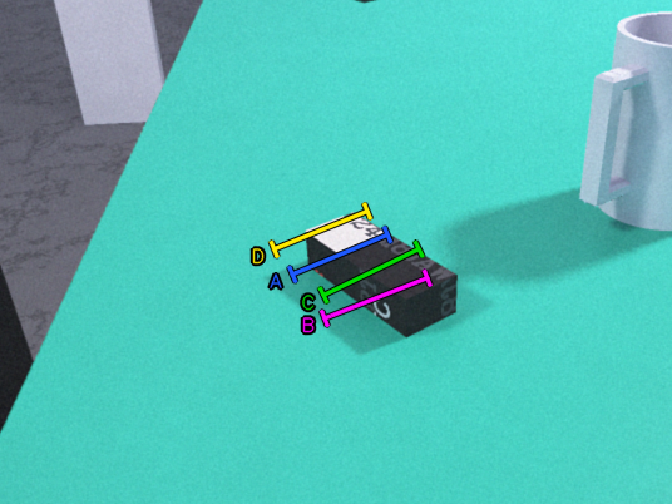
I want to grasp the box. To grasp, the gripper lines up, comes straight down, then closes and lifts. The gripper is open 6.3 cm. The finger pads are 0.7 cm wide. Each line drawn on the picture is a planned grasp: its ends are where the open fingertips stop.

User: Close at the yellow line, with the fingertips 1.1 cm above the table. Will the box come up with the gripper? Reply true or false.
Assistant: false
